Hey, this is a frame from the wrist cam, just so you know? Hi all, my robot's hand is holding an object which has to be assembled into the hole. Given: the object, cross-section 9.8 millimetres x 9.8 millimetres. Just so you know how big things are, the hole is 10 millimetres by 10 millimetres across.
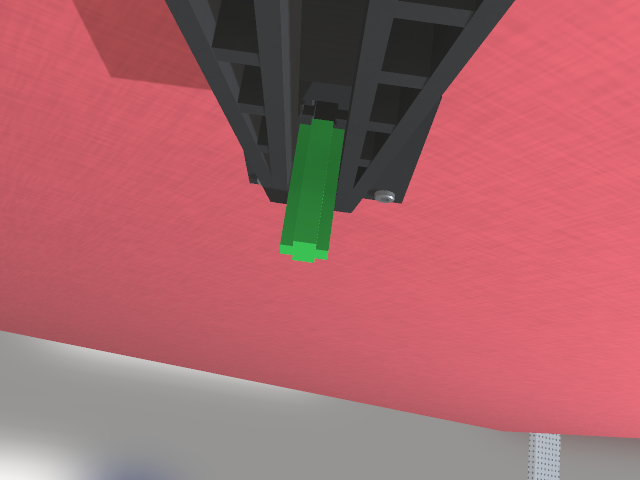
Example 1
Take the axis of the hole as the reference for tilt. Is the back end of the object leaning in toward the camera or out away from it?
toward

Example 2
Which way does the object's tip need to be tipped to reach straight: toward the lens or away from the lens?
Toward the lens, by 7°.

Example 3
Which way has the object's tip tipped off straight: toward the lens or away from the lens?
Away from the lens, by 7°.
